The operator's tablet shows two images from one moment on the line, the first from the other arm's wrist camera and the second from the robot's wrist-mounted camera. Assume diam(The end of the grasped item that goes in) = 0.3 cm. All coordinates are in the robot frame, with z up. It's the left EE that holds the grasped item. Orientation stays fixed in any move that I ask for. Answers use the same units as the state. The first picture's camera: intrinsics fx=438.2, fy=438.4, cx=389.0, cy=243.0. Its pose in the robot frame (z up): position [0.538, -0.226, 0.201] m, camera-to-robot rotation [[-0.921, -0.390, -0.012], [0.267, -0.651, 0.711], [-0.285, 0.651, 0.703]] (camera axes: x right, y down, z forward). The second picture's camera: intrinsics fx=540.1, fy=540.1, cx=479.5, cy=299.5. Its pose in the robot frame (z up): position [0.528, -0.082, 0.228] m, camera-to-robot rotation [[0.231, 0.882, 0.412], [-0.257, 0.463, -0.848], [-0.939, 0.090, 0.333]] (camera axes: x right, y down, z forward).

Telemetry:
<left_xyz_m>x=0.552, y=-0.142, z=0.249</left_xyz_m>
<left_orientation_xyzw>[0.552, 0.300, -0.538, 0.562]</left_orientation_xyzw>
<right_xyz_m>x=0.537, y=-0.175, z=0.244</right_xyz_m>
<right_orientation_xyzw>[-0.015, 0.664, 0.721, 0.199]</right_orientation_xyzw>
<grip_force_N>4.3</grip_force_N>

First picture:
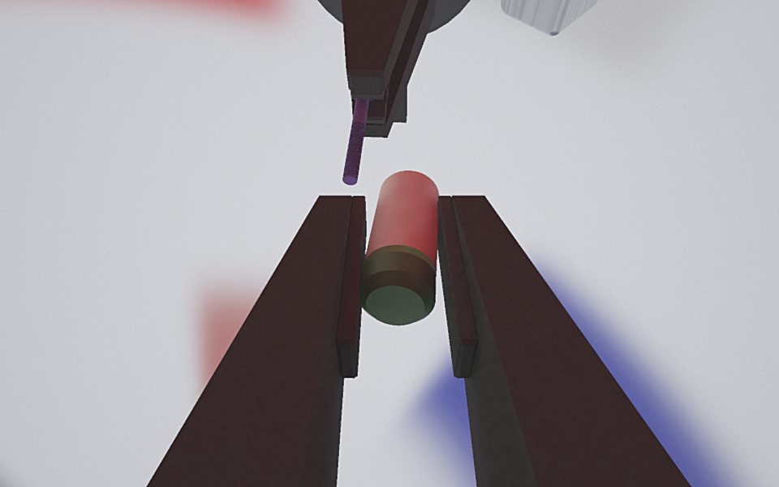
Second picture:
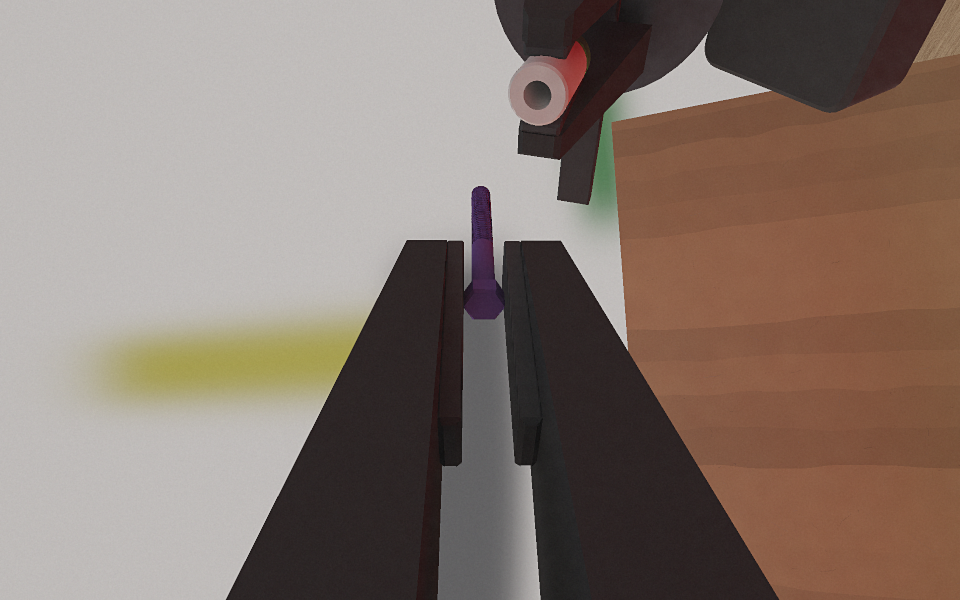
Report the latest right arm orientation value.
[-0.015, 0.664, 0.721, 0.199]
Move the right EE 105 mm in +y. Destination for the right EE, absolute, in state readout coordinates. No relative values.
x=0.537, y=-0.070, z=0.244
